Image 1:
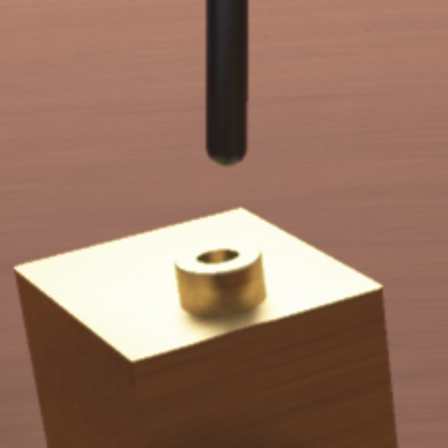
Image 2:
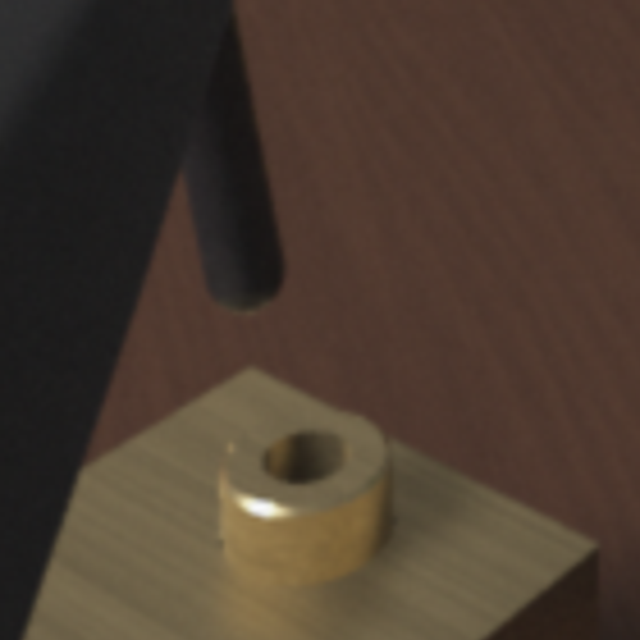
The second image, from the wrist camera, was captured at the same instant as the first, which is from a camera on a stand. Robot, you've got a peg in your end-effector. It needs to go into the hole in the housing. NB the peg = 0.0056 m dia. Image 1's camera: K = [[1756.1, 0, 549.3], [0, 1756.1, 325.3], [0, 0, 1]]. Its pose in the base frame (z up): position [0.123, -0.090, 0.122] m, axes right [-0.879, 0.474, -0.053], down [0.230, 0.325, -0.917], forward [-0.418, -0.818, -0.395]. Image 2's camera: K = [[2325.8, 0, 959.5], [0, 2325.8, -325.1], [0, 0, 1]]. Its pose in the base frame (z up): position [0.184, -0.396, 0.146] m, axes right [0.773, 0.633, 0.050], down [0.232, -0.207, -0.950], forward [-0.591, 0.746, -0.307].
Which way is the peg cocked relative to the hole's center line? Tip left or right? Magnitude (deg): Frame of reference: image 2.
Right, 7°
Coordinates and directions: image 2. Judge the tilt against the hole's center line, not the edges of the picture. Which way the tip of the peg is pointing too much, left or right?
It points too much to the right.
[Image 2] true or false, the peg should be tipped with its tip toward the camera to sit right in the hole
false
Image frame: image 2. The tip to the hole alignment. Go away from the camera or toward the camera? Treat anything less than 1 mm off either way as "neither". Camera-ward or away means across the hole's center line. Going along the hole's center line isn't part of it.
Toward
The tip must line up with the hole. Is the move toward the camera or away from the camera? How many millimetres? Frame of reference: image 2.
Toward, 1.9 mm
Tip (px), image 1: [226, 166]
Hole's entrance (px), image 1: [217, 256]
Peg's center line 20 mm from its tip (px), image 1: [227, 18]
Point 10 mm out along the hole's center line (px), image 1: [208, 187]
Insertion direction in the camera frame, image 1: [0.05, 0.92, 0.40]
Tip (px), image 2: [251, 307]
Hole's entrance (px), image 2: [306, 457]
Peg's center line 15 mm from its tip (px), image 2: [213, 115]
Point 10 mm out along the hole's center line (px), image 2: [301, 338]
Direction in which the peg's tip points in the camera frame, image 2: [0.10, 0.96, 0.25]
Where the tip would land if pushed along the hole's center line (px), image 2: [258, 447]
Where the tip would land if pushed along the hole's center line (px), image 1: [237, 247]
